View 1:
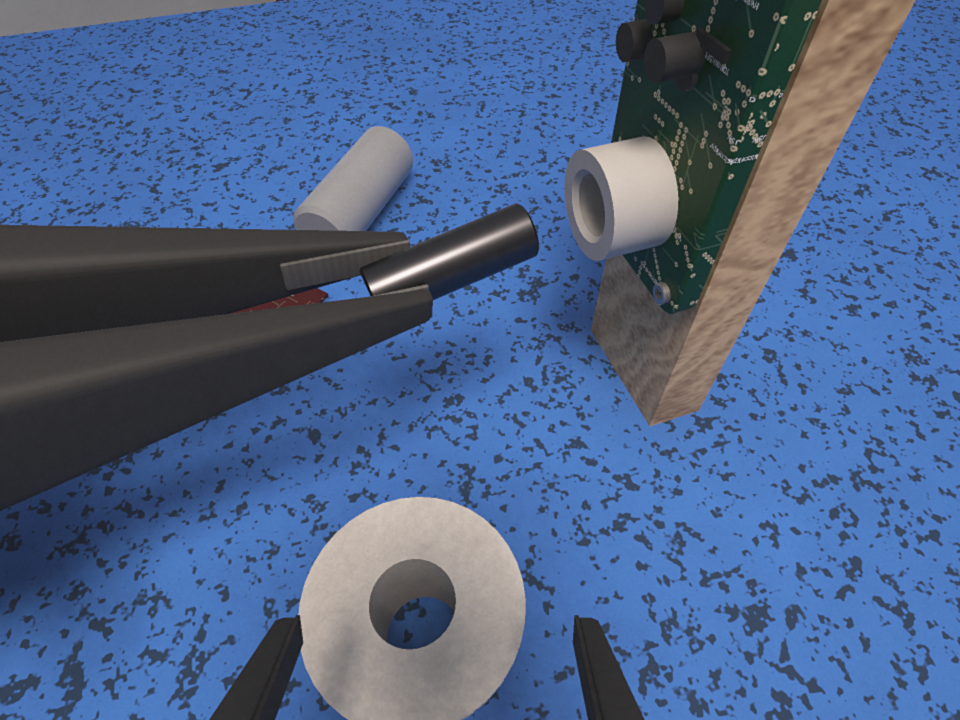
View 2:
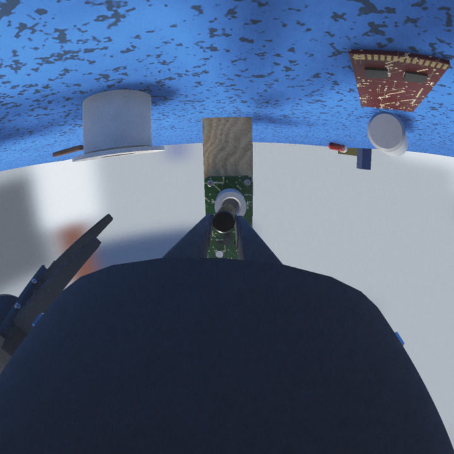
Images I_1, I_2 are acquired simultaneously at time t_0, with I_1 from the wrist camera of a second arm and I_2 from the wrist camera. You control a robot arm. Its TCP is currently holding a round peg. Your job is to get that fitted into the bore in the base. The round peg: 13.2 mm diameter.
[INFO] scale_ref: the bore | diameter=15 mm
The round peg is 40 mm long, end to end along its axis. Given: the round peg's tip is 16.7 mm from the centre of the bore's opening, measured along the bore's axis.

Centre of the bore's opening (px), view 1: (587, 206)
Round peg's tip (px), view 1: (527, 229)
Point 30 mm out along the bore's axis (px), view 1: (470, 234)
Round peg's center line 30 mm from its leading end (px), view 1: (409, 278)
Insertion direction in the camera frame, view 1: [0.95, -0.26, 0.19]
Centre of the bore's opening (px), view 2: (230, 207)
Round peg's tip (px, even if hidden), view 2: (227, 212)
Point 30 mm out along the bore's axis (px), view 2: (232, 217)
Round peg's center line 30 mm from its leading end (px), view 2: (224, 219)
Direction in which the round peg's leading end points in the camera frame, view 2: [0.08, -0.18, 0.98]
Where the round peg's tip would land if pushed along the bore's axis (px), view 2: (227, 207)
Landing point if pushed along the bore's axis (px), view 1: (592, 213)
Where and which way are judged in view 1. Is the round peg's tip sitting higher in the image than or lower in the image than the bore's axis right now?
Lower
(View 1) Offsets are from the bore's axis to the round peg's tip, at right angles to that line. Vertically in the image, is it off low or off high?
Low
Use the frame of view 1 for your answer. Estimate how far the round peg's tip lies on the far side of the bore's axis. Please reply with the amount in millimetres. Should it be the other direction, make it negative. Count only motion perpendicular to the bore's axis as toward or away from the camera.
-2.0
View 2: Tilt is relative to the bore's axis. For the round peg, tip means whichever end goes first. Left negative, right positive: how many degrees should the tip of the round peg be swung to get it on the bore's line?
-5°
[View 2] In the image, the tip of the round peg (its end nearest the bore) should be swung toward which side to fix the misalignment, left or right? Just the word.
left
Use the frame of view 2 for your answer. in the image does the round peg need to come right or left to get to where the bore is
right
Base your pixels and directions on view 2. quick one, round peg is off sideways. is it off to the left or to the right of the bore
to the left
